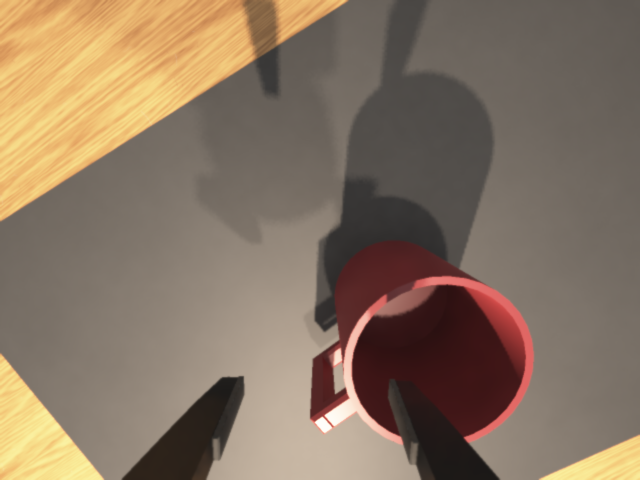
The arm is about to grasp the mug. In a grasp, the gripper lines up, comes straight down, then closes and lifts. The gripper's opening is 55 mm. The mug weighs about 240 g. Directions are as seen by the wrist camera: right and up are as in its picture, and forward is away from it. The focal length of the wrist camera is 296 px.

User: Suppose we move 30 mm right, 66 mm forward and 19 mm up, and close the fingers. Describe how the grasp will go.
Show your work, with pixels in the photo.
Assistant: Open fingertips: [322, 299] and [412, 301]
Their height above the table: 42 mm
Way in: clear.
The fingers overlap it by 47 mm from their tips.
Width at the pads: 6 mm
Once gripped, the pads press on it head-on.
Weight: about 240 g
Center of mass: [398, 323], 38 mm horizontally from the middle of where it's gripped
The pads can hold that.
Answer: It's held firmly, and lifts cleanly.

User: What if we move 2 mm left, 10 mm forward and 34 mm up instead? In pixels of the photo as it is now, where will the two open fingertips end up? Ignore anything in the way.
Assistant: [245, 291] and [377, 294]

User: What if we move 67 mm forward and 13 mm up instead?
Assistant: [272, 309] and [362, 311]

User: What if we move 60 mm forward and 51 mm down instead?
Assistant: [270, 422] and [364, 424]

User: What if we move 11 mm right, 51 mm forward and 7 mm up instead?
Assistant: [288, 327] and [387, 329]

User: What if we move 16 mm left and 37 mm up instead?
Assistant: [203, 288] and [347, 291]

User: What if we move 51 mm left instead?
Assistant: [110, 384] and [254, 388]

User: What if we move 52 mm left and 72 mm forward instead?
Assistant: [190, 328] and [278, 330]

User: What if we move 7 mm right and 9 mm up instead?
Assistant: [263, 362] and [407, 365]
